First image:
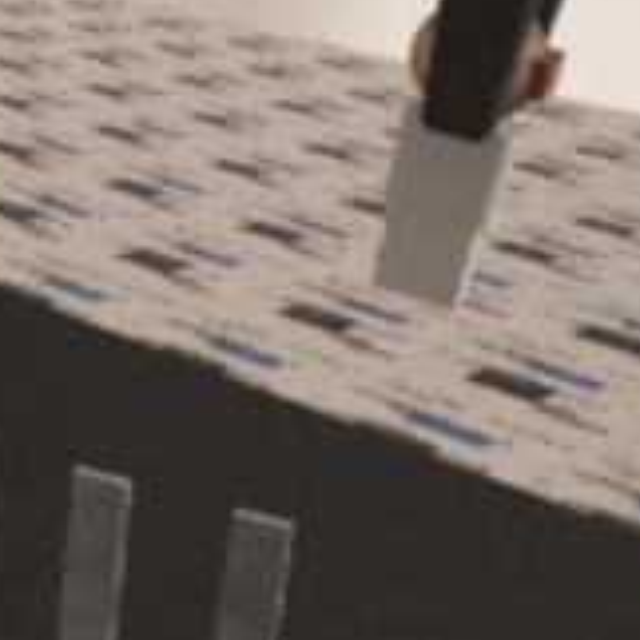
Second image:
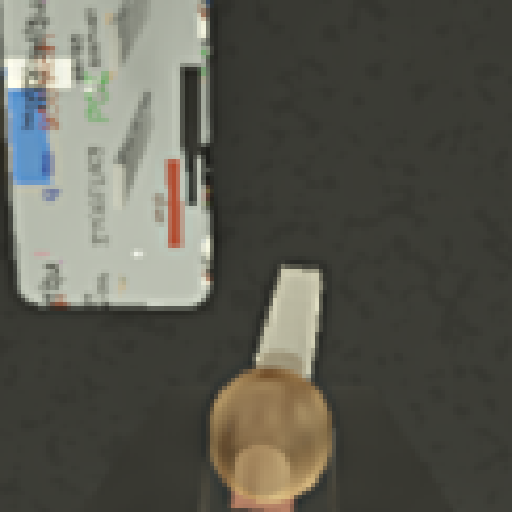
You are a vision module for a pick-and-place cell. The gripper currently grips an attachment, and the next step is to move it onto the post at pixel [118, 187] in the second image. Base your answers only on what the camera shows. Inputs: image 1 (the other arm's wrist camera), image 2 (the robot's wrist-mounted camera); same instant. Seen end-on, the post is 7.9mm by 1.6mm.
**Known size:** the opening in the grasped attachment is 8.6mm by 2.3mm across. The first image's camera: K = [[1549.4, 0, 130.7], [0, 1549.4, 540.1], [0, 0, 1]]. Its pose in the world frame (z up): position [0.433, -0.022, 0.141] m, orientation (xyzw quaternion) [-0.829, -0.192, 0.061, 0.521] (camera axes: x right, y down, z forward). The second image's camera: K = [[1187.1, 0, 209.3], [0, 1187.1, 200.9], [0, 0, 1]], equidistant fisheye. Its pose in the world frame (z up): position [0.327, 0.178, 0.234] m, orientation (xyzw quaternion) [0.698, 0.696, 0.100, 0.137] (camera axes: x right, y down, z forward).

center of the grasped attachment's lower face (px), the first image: (417, 291)
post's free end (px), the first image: (263, 518)
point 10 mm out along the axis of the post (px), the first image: (274, 447)
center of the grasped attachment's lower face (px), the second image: (298, 305)
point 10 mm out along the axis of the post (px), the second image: (110, 208)
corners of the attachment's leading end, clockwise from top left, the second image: (281, 266), (322, 271), (314, 344), (275, 339)
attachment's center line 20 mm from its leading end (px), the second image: (281, 382)
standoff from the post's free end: 25.1 mm
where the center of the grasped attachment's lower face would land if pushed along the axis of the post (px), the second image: (295, 241)
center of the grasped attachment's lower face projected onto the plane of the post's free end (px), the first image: (385, 460)
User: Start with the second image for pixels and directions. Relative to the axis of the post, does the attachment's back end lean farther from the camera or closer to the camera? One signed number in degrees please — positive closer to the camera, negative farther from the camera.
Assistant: -6
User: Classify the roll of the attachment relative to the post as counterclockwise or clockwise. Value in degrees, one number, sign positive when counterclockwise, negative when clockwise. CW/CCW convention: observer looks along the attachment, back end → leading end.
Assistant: -4
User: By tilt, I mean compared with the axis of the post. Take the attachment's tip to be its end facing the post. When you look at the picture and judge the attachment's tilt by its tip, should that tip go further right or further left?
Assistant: The tip should go further left.
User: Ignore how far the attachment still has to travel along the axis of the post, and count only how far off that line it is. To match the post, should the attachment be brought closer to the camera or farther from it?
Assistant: Closer
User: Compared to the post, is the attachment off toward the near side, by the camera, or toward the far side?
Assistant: Toward the far side, 4.5 mm.
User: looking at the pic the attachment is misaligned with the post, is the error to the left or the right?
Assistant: to the right
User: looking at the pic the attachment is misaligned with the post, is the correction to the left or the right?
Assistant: to the left
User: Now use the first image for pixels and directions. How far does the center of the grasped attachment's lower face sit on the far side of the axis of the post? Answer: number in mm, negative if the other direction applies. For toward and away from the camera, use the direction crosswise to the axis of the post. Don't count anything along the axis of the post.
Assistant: +25.8
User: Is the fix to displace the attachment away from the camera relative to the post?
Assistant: No
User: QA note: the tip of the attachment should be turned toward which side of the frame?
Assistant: Right
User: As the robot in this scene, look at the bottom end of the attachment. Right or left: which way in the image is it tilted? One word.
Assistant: left
